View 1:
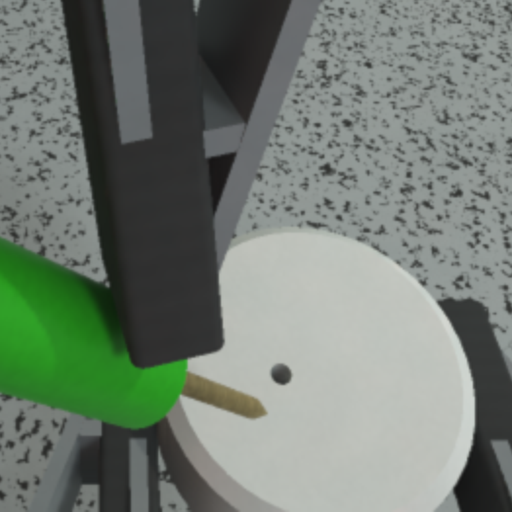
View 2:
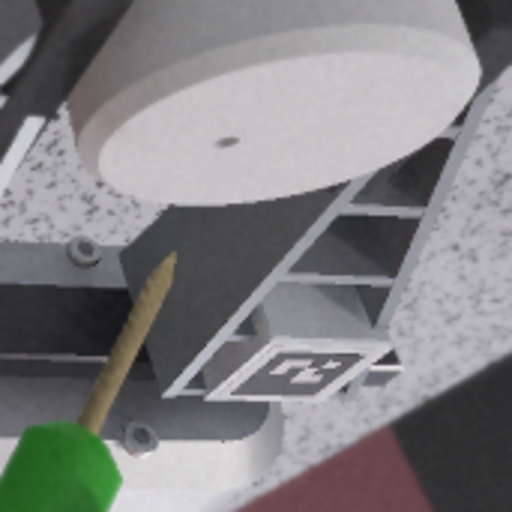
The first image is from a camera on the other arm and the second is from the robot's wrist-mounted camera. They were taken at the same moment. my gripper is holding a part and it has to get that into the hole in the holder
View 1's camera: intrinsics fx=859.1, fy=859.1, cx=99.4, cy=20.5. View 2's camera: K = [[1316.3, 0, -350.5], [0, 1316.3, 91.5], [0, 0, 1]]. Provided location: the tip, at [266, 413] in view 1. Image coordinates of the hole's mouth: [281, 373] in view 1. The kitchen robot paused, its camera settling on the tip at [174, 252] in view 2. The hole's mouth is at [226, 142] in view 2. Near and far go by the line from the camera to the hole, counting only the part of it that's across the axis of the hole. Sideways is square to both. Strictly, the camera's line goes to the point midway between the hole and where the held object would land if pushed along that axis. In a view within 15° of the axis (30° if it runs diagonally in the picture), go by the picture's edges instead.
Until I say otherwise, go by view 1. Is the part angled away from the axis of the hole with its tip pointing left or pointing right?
right
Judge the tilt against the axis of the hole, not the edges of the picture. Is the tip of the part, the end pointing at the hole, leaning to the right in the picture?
Yes
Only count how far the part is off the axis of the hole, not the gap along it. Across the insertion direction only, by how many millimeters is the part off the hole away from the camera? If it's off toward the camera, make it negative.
-7.8 mm
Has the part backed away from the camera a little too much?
No
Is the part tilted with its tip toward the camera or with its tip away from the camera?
It's tilted 23.5° with its tip away from the camera.
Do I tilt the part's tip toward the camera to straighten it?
Yes.
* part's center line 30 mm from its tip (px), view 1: [84, 346]
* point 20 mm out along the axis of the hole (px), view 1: [311, 293]
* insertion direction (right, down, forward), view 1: [0.01, 0.68, 0.74]
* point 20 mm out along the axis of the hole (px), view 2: [282, 349]
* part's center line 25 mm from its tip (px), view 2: [61, 478]
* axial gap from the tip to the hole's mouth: 8.4 mm
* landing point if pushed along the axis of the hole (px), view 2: [154, 171]
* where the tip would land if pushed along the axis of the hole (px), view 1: [256, 440]
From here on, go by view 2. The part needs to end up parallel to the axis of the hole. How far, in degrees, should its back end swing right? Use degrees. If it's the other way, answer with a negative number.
31.6
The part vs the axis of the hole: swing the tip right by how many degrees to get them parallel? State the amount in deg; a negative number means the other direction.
-31.6
